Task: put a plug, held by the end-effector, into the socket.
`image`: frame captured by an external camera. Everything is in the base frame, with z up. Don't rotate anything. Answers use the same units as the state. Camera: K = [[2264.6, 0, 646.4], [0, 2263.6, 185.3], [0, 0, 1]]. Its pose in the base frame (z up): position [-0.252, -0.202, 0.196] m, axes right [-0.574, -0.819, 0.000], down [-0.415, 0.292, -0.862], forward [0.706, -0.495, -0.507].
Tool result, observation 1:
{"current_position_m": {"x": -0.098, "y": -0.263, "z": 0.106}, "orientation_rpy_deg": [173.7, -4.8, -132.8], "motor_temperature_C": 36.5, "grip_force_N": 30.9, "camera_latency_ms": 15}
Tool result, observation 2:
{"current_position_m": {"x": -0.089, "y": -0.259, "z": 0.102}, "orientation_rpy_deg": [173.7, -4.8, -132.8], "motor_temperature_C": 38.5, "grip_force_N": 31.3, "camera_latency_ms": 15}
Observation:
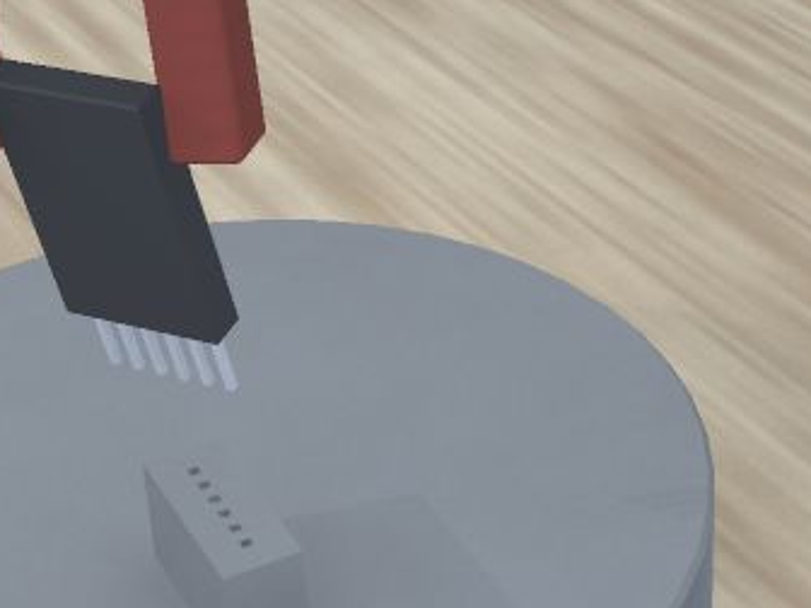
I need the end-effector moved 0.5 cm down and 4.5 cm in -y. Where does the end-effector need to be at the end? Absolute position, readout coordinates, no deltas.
{"x": -0.089, "y": -0.304, "z": 0.097}

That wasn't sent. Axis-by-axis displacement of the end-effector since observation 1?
{"x": 0.009, "y": 0.004, "z": -0.004}

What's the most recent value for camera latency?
15 ms
